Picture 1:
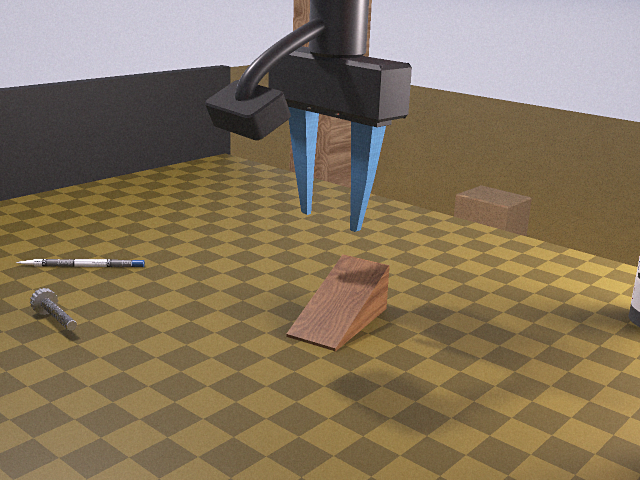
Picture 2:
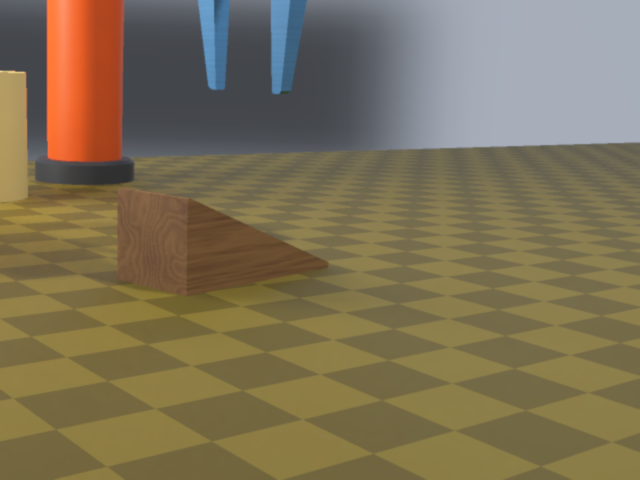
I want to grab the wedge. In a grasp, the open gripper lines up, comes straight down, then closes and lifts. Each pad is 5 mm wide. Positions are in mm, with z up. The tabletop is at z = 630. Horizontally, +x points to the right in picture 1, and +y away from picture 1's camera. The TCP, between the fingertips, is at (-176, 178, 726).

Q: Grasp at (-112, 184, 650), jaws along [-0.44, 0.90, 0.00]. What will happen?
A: A finger catches its edge, and pushes it aside.
